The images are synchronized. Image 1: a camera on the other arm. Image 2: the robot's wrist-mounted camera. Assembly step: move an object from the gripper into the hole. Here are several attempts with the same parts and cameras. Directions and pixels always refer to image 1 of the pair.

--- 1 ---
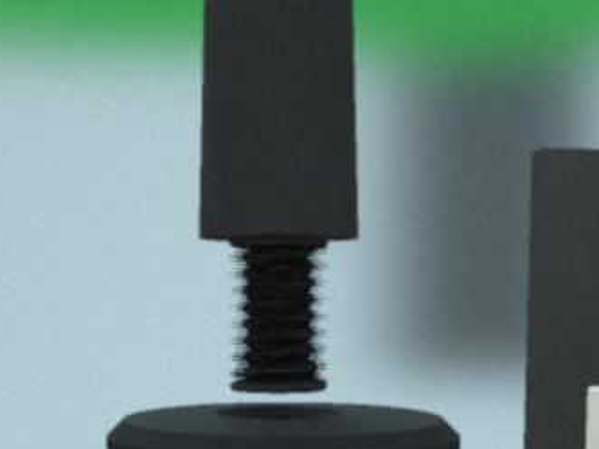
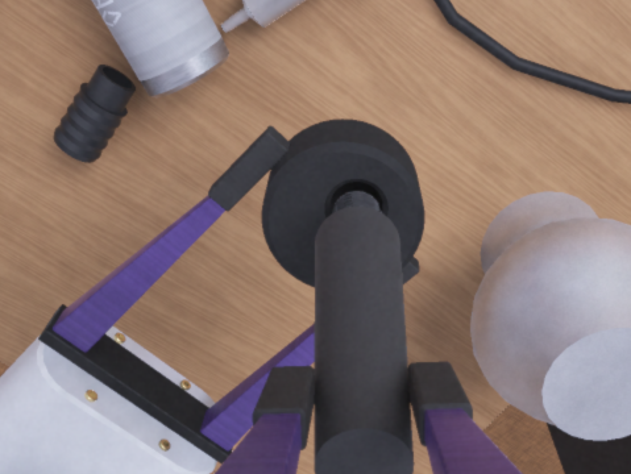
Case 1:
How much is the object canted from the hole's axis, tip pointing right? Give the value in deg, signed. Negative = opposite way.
0
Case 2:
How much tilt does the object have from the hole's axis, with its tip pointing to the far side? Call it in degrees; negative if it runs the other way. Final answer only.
0
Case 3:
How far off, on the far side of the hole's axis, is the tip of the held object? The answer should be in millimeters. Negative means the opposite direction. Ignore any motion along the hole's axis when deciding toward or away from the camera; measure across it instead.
0.0
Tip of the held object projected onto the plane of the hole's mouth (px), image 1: (278,412)

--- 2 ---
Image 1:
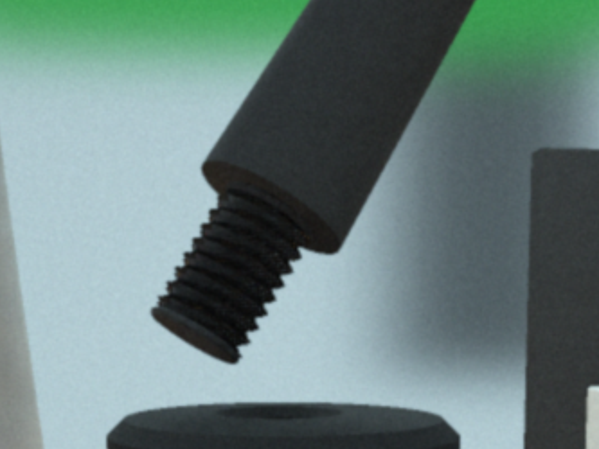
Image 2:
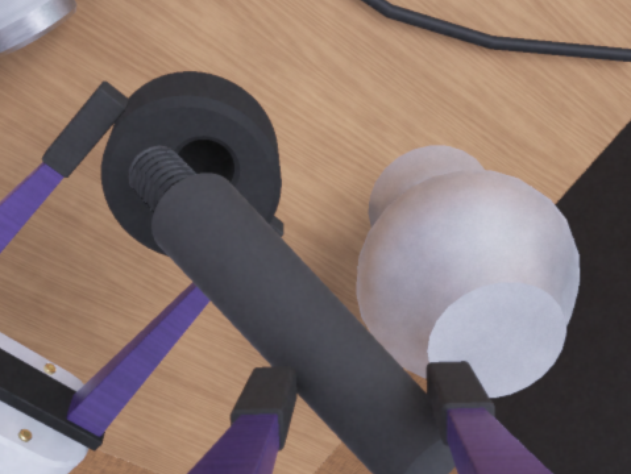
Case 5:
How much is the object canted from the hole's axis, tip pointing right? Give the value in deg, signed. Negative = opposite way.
-31
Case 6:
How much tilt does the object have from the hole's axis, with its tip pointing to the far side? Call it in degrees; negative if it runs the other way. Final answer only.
-13
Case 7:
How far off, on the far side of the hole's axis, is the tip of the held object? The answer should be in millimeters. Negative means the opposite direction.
-4.9
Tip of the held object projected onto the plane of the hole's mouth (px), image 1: (193,415)
